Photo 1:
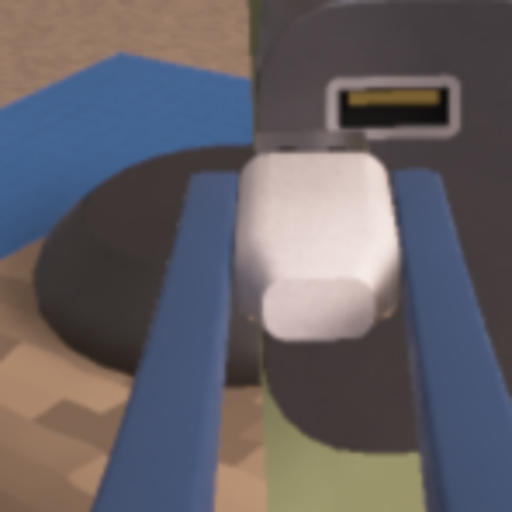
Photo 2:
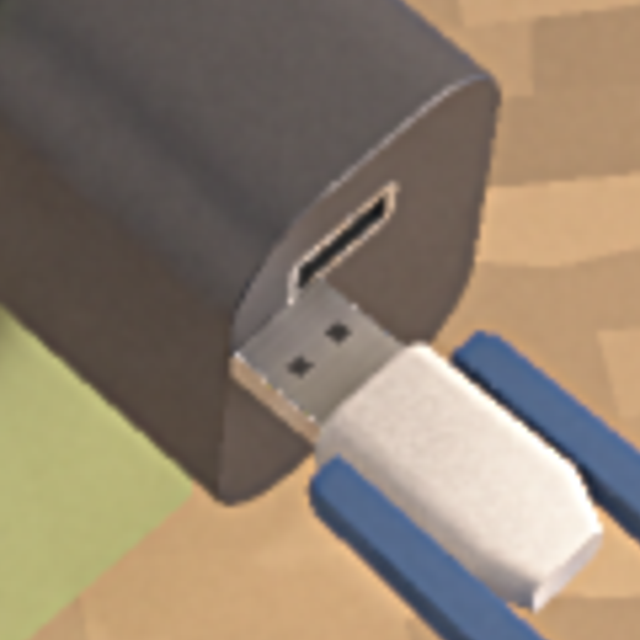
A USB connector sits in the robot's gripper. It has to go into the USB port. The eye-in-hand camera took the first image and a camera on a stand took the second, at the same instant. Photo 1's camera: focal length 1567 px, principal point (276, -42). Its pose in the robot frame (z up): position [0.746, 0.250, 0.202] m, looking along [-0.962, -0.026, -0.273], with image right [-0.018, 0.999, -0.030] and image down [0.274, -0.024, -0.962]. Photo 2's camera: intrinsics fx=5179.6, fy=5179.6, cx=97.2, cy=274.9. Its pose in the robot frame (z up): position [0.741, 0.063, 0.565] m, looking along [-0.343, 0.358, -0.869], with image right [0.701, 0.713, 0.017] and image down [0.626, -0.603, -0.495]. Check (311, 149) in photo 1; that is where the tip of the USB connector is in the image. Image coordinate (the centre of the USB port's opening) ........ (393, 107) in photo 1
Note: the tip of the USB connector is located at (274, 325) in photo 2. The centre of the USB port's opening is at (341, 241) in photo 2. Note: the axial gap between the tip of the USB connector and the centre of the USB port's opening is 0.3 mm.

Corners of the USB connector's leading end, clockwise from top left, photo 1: (256, 131), (365, 129), (365, 168), (257, 170)
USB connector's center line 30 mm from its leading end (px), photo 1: (317, 270)
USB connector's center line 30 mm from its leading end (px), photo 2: (507, 520)
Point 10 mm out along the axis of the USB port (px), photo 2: (417, 307)
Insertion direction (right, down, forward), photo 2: [-0.70, -0.63, 0.34]
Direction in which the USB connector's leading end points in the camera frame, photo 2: [-0.71, -0.60, 0.36]
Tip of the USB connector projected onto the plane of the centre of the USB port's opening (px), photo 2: (272, 323)
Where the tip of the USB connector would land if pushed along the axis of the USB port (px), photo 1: (311, 148)
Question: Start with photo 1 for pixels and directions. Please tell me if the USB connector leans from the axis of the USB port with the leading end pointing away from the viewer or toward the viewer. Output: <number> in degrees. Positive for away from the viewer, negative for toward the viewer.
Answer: 1
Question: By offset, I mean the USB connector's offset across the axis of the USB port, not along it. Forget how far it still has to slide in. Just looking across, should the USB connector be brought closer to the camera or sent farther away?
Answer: closer
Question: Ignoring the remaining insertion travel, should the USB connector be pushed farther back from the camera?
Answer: No.
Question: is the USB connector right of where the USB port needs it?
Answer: no
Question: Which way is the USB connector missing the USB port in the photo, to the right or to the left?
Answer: It's missing it to the left.
